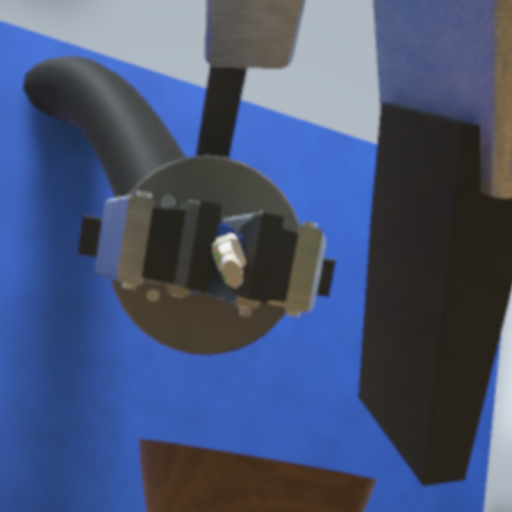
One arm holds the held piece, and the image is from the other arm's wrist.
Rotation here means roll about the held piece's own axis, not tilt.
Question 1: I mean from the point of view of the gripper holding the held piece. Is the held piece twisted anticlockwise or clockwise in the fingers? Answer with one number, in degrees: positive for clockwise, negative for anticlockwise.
29.7

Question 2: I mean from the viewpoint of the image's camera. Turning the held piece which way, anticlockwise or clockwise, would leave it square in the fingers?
clockwise

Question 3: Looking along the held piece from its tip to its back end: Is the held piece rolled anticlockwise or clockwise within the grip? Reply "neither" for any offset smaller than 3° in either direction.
anticlockwise
